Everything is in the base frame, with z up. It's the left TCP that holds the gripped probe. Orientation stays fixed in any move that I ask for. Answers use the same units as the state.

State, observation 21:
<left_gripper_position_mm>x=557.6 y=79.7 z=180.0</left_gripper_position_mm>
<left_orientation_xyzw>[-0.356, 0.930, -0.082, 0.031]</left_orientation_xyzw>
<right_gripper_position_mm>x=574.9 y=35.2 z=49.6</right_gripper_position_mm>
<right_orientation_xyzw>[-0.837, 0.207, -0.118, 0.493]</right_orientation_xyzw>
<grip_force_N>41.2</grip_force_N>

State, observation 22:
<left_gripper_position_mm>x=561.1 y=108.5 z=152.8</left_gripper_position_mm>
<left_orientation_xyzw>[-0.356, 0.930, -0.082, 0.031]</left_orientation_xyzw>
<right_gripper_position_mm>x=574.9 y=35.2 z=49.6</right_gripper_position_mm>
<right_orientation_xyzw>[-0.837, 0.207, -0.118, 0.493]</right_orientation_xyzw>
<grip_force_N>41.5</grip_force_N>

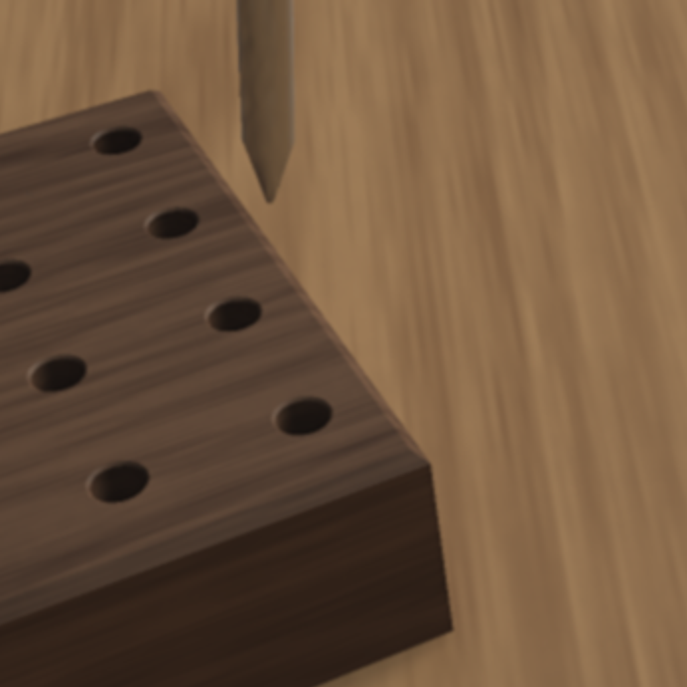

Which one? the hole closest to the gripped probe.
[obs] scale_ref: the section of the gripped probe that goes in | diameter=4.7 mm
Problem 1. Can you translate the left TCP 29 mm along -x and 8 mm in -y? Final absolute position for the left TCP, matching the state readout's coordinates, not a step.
x=532.1 y=100.5 z=152.8
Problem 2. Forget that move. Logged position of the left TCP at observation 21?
x=557.6 y=79.7 z=180.0
